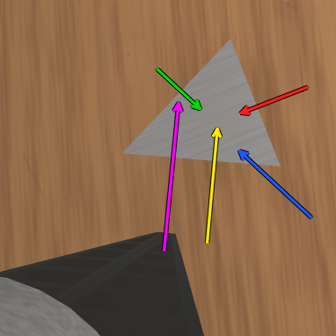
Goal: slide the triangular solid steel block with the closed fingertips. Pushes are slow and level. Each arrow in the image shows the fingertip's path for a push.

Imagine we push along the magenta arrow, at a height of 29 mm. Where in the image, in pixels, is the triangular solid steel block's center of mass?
(216, 121)

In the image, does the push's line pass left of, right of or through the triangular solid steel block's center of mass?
Left of it

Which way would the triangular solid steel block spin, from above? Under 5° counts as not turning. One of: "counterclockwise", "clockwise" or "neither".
clockwise
